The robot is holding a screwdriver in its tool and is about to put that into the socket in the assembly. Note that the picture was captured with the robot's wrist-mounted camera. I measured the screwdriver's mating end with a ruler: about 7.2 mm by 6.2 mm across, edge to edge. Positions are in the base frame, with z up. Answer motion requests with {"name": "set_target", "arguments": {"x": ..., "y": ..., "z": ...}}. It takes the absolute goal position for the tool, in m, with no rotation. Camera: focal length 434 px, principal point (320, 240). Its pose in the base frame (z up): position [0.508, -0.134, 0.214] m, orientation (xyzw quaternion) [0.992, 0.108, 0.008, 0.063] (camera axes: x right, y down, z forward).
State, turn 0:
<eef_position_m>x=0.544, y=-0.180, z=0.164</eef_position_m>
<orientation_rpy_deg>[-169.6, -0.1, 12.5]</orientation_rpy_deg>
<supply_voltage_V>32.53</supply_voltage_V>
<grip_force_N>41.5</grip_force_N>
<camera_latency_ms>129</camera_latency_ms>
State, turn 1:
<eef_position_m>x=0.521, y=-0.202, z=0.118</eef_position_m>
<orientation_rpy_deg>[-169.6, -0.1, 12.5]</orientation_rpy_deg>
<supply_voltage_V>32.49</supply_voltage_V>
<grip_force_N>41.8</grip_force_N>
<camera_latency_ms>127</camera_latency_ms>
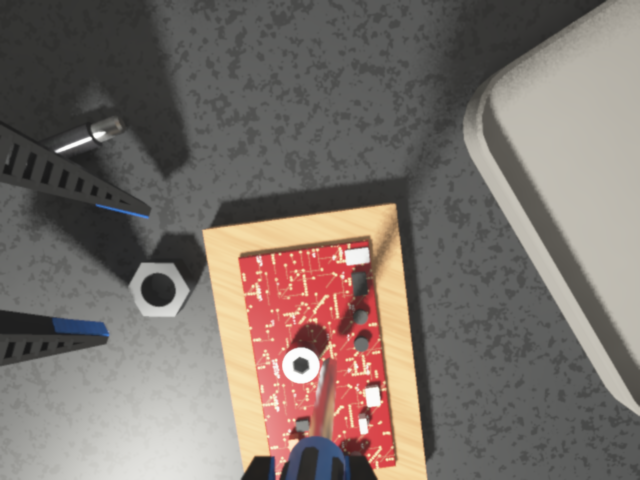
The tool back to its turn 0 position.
{"name": "set_target", "arguments": {"x": 0.544, "y": -0.180, "z": 0.164}}
